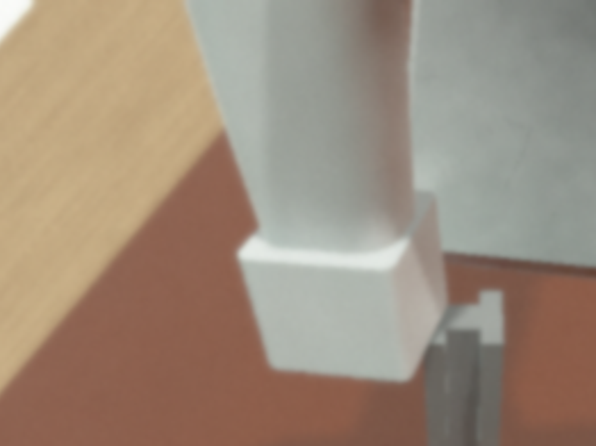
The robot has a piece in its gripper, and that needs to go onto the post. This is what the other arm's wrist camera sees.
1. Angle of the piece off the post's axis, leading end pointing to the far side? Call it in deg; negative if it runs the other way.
-8

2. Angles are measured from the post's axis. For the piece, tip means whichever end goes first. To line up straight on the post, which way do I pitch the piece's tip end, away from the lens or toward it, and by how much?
Away from the lens, 8°

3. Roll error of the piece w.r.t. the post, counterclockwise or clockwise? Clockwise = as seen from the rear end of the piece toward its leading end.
clockwise

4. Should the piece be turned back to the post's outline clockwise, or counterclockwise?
counterclockwise

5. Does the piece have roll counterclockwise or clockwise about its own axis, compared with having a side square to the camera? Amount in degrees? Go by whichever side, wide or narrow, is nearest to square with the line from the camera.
clockwise, 25 degrees

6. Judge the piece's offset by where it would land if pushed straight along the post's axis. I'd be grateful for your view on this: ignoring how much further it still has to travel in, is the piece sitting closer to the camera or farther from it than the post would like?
closer

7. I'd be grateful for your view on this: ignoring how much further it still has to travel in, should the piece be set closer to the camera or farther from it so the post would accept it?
farther

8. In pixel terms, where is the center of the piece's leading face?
(362, 335)

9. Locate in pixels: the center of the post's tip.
(462, 316)

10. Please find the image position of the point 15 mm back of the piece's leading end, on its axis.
(318, 109)

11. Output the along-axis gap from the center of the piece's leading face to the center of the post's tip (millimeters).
1.1 mm

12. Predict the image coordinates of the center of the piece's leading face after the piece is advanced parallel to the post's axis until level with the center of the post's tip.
(363, 347)

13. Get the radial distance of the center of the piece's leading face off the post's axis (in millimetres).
7.7 mm
